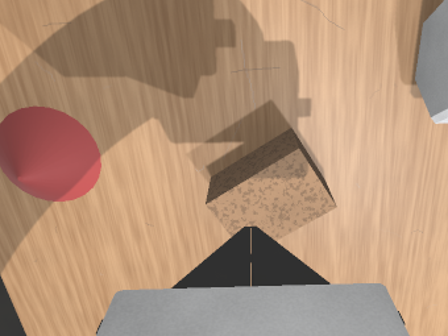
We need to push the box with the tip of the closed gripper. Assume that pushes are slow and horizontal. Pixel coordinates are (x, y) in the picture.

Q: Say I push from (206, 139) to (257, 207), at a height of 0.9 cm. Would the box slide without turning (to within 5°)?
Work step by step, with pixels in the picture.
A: In the picture, it goes mostly down.
The center of mass is at (269, 191). Projected to the push's height, it's at (269, 184).
The push's line passes left of the center of mass.
Pushing down, left of the center of mass, turns it counterclockwise.
Answer: No
